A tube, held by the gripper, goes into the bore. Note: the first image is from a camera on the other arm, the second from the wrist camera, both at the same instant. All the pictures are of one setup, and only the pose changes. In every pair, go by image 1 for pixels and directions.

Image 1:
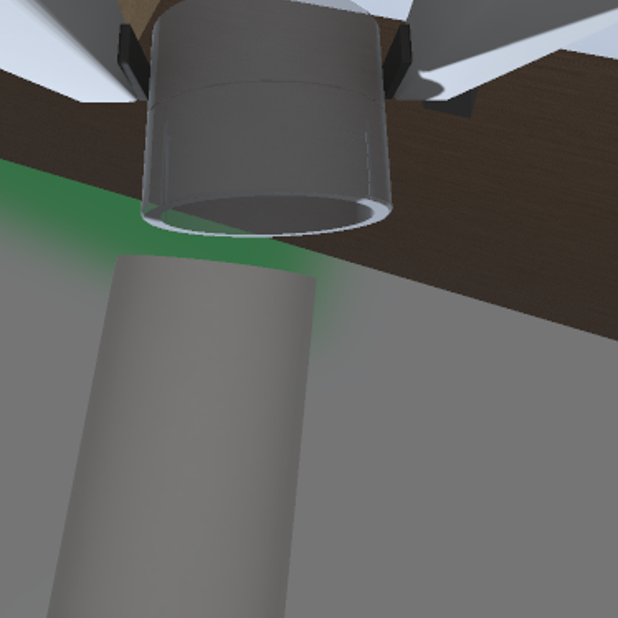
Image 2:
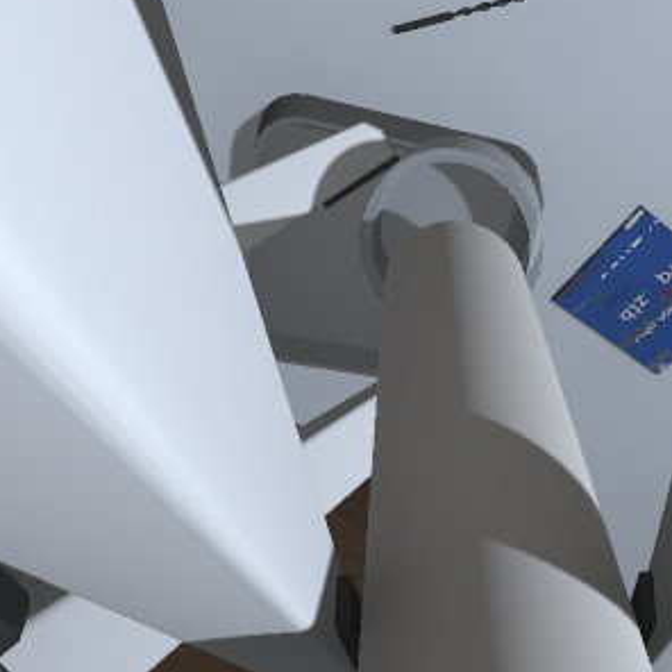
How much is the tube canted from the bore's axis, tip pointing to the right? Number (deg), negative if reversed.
7.4
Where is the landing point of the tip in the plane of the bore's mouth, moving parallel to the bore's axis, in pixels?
(218, 215)

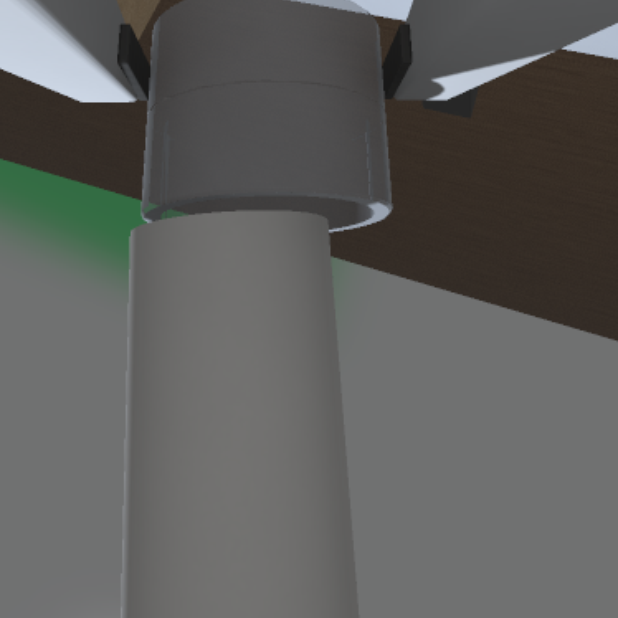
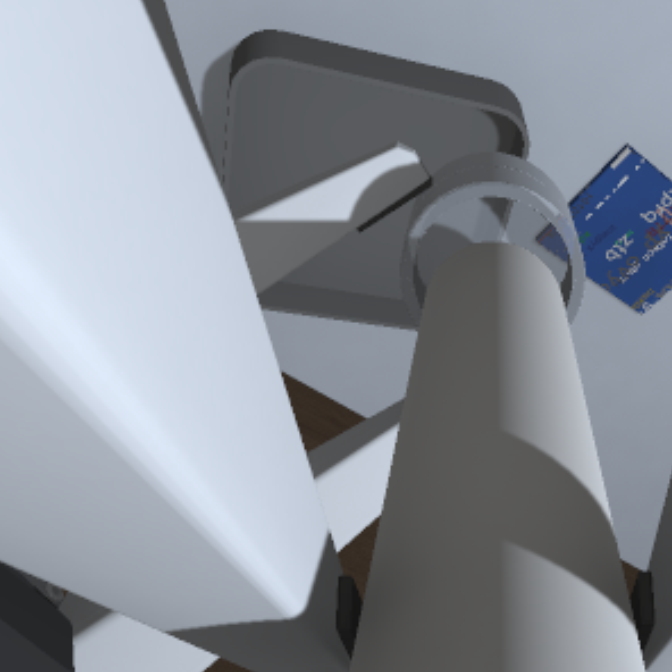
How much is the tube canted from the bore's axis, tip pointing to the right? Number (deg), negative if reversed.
-2.5
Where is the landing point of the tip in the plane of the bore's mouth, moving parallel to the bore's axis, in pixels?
(231, 214)
